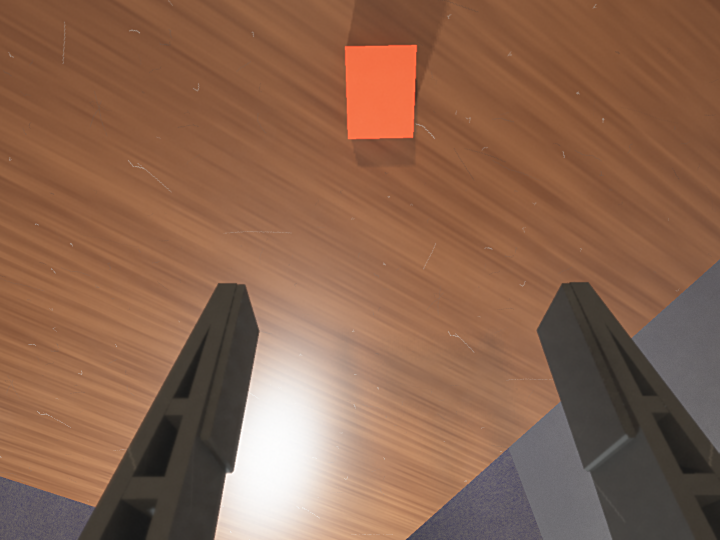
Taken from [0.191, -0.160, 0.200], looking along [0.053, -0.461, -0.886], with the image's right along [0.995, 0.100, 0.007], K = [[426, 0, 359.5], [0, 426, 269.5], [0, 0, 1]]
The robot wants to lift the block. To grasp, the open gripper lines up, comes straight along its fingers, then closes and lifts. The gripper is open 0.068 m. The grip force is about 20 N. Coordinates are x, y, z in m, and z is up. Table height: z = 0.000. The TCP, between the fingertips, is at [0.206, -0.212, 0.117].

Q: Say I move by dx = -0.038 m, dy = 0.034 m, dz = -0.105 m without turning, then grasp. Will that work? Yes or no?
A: No

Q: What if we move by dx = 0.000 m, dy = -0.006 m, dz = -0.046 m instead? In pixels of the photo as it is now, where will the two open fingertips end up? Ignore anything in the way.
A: [283, 246] and [487, 246]

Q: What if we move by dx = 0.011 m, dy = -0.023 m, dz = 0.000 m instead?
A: [296, 385] and [561, 384]

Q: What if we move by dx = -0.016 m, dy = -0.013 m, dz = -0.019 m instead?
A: [210, 304] and [451, 303]

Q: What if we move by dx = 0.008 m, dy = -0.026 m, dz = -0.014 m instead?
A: [294, 358] and [529, 357]

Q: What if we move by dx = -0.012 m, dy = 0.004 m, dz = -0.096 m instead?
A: [272, 174] and [432, 174]

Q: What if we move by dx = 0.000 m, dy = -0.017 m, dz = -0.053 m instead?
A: [285, 268] and [474, 267]

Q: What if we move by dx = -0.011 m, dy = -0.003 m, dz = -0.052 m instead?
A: [253, 231] and [452, 230]
